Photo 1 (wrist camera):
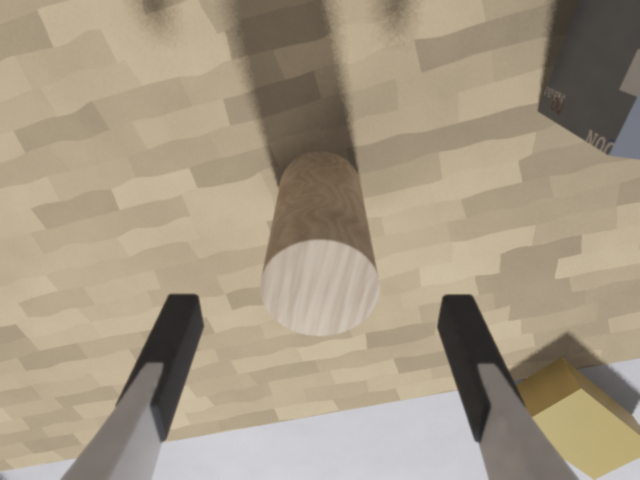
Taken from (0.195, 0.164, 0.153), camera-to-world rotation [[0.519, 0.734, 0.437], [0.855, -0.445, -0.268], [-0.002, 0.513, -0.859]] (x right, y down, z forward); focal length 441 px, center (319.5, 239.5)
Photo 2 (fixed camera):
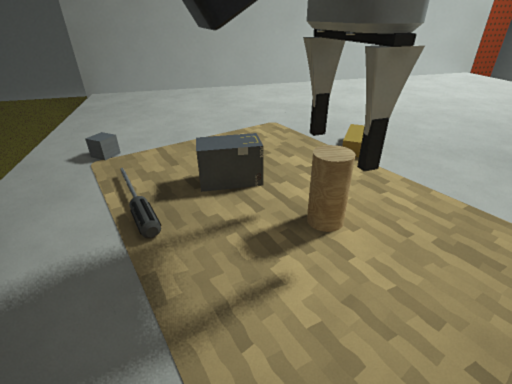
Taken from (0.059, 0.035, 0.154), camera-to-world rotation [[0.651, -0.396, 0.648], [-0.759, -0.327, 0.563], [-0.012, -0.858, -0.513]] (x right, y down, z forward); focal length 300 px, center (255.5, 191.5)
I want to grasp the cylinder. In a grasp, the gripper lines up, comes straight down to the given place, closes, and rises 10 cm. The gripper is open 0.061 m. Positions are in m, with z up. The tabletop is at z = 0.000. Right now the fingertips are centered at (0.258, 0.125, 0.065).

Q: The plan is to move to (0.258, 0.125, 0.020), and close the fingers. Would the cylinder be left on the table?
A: No

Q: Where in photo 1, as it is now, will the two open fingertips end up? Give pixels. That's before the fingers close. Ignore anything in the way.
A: (232, 224) and (408, 225)

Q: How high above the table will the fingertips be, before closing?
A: 0.020 m
